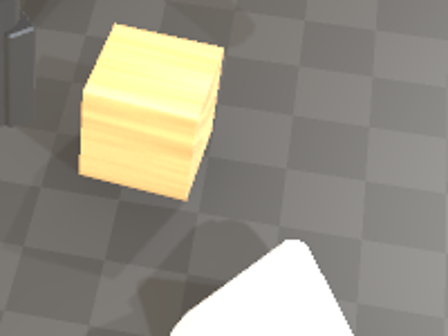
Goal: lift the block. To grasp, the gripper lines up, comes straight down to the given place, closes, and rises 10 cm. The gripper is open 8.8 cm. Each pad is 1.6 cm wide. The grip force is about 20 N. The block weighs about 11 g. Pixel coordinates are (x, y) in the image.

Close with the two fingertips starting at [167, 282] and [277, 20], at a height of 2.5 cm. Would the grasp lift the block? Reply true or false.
false
